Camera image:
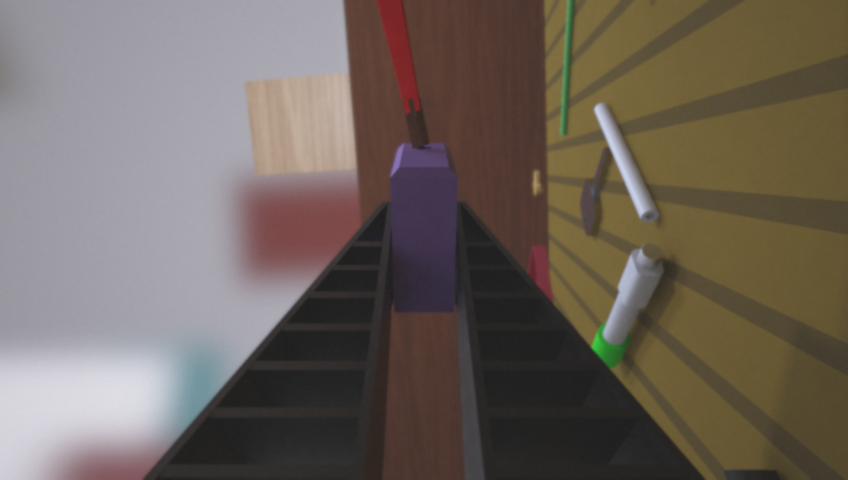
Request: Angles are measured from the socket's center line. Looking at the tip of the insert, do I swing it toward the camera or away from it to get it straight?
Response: Away
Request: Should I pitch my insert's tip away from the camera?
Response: Yes.
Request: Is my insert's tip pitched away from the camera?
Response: No.
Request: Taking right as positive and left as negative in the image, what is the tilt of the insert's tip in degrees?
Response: 12°
